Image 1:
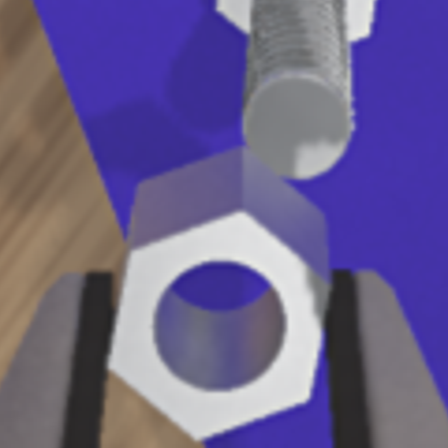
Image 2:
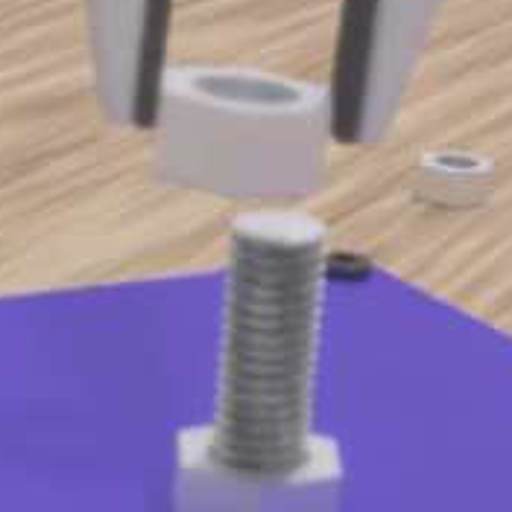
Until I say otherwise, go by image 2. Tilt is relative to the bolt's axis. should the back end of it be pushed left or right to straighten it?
left

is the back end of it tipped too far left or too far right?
right

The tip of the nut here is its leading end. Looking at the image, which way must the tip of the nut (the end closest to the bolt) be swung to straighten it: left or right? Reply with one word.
right

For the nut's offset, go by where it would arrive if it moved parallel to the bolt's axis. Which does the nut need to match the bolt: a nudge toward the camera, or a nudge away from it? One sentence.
It needs a nudge away from the camera.

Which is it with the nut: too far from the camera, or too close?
Too close to the camera, 5.9 mm.

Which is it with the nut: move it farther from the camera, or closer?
Move it farther from the camera, 5.9 mm.

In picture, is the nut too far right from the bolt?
No

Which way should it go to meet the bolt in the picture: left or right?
Right

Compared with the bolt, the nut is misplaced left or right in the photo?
Left
